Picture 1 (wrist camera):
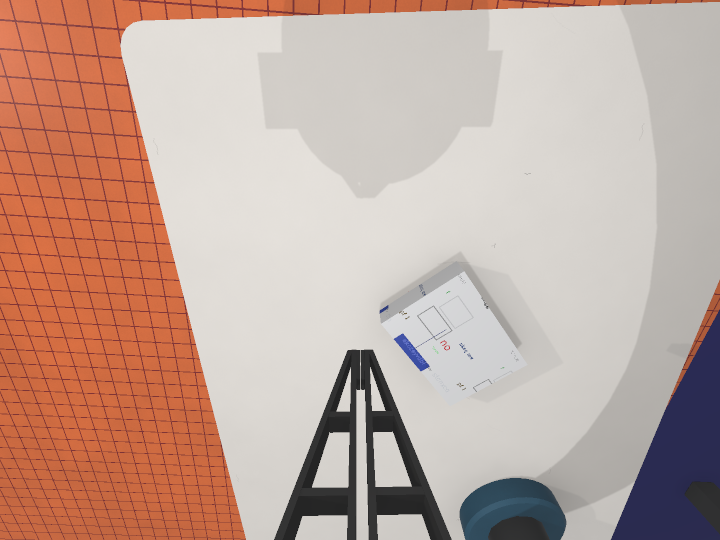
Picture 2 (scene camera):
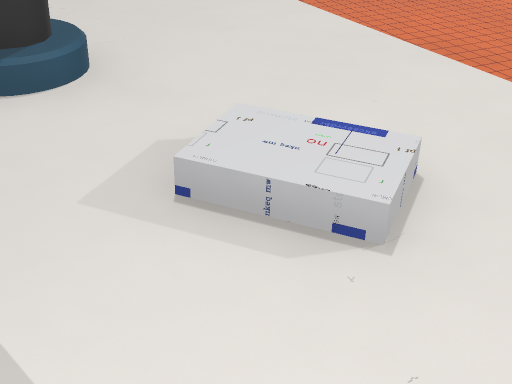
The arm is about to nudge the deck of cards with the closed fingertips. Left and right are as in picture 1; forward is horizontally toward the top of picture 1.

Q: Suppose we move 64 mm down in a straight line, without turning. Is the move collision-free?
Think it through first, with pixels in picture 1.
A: Path of the gripper's tip: (360, 355) to (359, 283)
Height above the table: 100 mm to 36 mm
Nothing is in the way.
Answer: Yes
